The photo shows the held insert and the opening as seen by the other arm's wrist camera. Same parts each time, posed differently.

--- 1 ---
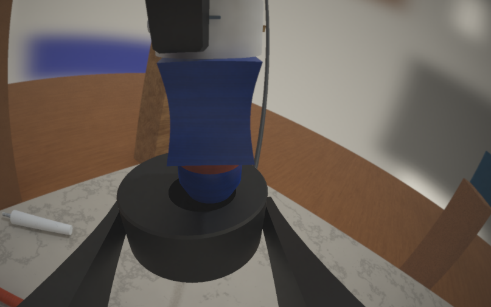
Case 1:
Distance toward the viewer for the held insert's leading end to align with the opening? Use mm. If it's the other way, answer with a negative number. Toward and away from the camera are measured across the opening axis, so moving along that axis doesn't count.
-0.6
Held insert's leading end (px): (209, 188)
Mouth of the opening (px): (202, 189)

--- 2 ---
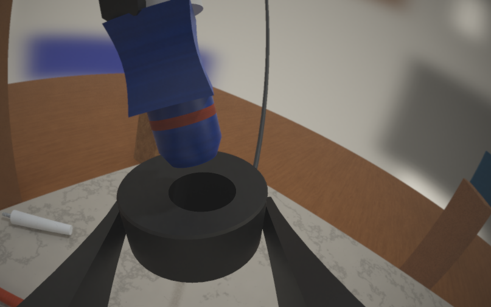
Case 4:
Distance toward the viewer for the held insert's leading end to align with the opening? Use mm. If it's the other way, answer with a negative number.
1.3
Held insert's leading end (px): (193, 157)
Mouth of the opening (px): (202, 189)

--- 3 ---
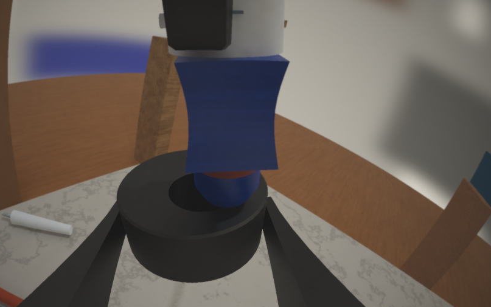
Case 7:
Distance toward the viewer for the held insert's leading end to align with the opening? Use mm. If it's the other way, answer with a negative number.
-4.9
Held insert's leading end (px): (226, 191)
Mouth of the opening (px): (202, 189)

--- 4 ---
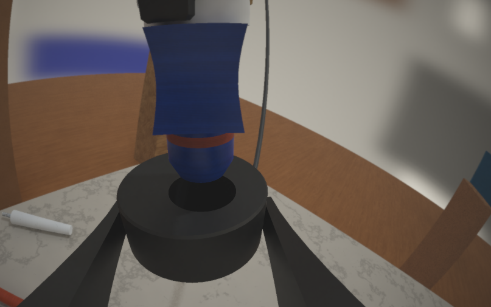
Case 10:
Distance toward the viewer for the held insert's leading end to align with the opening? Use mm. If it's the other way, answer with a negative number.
0.0
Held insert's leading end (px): (201, 169)
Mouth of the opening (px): (202, 189)

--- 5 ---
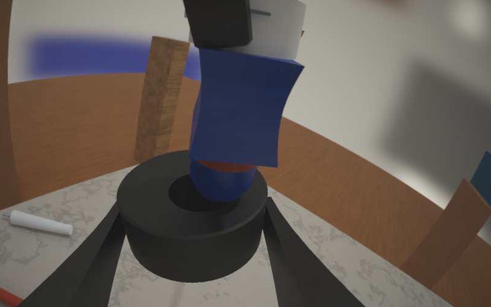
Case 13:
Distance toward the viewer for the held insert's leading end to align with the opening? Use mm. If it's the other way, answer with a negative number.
-2.8
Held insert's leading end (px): (219, 187)
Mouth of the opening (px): (202, 189)

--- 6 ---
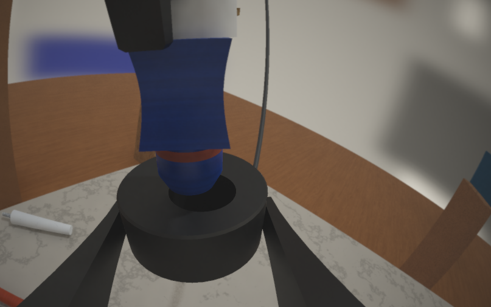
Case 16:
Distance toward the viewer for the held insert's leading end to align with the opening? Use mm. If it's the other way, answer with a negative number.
-2.1
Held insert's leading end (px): (191, 181)
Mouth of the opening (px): (202, 189)

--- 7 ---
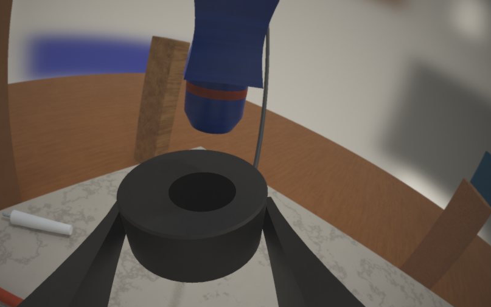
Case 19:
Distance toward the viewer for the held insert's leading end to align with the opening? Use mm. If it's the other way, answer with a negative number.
18.2
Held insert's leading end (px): (211, 124)
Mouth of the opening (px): (202, 189)

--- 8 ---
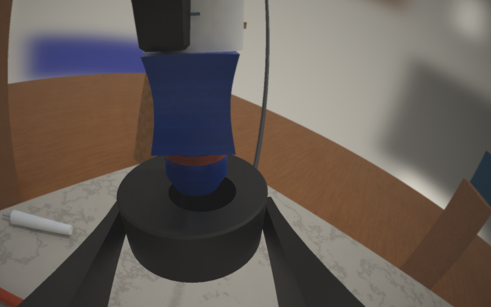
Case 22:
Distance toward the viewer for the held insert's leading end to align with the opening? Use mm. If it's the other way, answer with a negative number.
3.0
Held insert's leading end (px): (196, 183)
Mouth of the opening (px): (202, 189)
